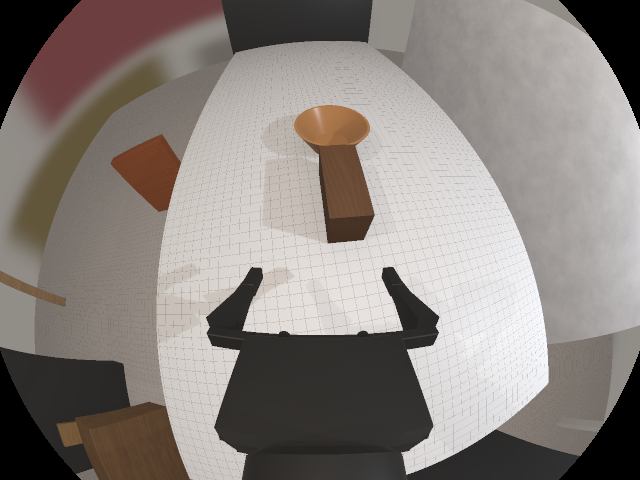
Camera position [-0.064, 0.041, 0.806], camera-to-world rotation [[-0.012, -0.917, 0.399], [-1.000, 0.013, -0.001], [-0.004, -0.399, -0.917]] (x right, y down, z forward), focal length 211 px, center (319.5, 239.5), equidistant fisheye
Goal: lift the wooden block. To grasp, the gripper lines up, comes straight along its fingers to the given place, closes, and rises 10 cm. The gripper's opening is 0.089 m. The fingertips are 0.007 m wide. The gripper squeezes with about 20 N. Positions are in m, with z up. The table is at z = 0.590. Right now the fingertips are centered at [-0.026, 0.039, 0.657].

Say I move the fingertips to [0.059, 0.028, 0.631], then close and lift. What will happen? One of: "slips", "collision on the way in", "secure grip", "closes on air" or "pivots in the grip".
secure grip

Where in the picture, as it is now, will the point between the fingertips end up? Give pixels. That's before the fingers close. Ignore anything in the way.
[331, 197]
